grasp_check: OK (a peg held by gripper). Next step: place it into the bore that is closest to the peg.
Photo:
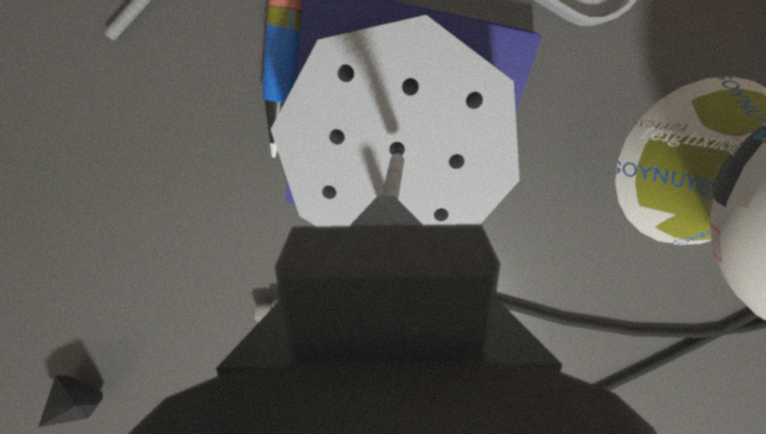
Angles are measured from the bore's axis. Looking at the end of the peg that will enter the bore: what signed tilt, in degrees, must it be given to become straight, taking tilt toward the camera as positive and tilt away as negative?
-3°
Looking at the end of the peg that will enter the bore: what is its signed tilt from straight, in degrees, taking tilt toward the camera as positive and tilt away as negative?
3°
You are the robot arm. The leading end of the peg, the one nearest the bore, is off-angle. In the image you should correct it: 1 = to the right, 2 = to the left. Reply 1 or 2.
2
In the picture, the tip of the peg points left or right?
right
